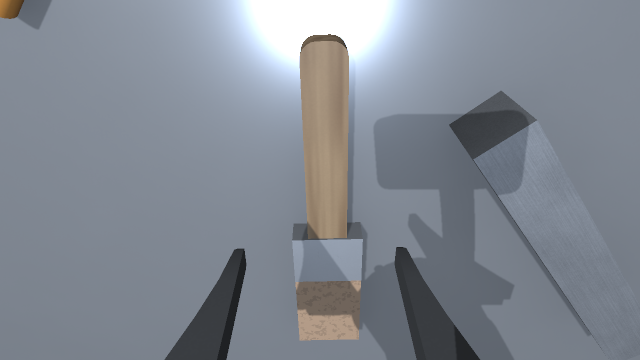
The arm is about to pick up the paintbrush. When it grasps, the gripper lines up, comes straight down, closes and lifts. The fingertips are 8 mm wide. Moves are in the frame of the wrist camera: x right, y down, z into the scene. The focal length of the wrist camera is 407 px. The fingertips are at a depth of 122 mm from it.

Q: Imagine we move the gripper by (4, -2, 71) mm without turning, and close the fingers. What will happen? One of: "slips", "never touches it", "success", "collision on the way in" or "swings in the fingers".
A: success
